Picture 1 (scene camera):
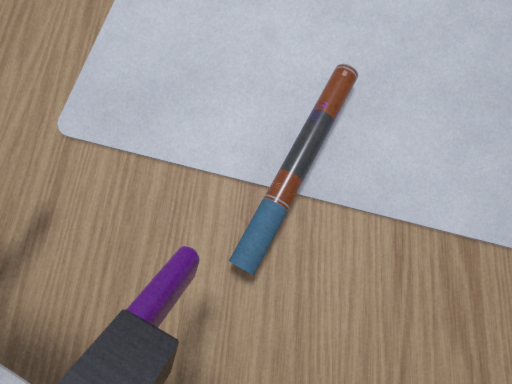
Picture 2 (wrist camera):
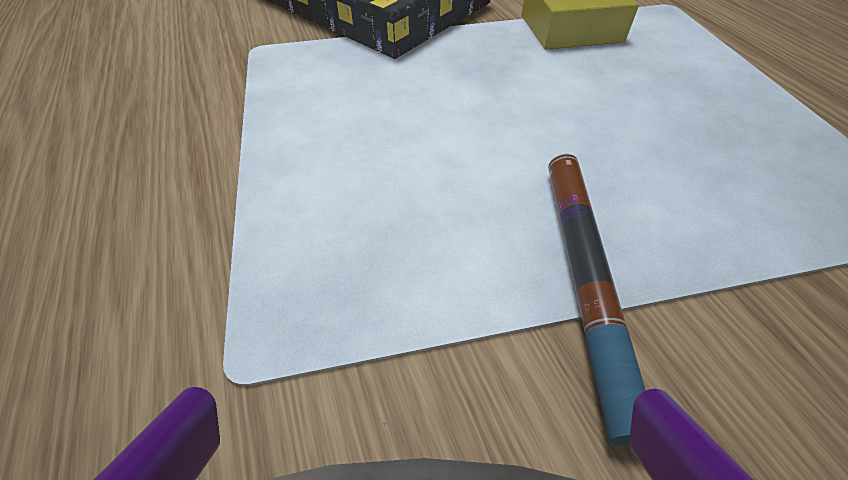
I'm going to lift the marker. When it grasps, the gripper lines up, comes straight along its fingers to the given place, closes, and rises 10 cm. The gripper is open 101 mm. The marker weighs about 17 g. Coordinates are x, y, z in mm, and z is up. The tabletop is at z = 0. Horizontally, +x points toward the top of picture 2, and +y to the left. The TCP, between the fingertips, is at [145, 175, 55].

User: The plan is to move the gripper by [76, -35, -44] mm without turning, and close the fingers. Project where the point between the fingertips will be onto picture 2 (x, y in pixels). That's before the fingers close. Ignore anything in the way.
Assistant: [503, 266]

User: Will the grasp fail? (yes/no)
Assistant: no
